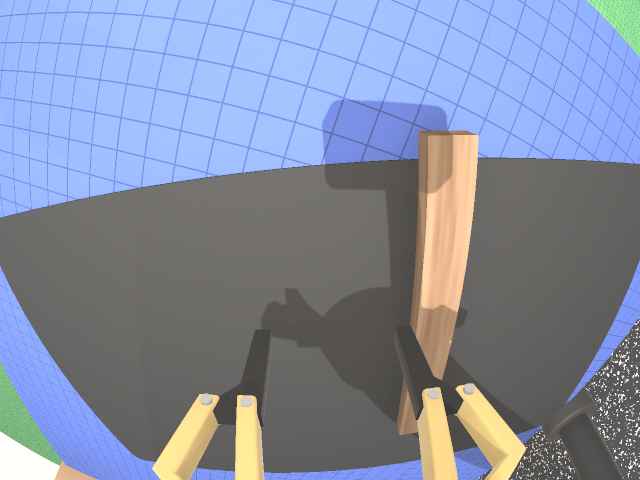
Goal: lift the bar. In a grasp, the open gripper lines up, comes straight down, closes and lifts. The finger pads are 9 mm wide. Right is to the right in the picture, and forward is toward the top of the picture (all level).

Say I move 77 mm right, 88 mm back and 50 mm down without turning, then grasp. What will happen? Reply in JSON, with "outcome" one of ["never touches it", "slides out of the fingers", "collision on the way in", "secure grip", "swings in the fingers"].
{"outcome": "secure grip"}

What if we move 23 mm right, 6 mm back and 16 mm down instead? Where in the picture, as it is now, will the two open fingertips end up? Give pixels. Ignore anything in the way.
(321, 323) and (428, 318)

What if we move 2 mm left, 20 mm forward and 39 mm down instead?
(272, 257) and (379, 256)

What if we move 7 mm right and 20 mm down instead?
(289, 310) and (399, 307)

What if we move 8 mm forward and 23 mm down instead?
(274, 293) and (387, 291)

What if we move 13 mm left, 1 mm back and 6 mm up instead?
(243, 347) and (369, 346)

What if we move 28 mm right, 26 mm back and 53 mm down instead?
(327, 308) and (413, 304)

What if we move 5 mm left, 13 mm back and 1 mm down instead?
(263, 353) and (379, 351)

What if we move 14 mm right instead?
(301, 337) and (422, 331)
